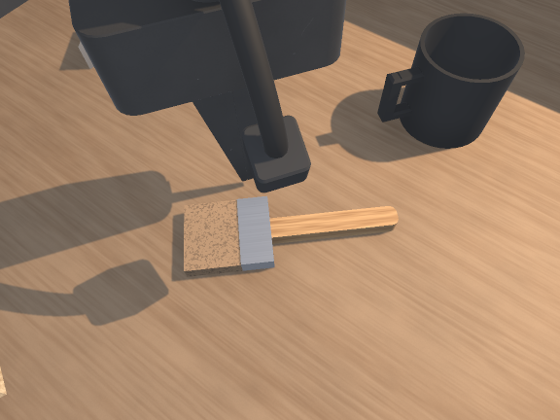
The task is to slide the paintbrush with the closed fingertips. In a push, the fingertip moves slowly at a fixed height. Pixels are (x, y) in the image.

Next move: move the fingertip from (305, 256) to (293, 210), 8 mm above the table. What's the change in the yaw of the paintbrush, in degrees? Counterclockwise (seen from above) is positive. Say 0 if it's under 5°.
20
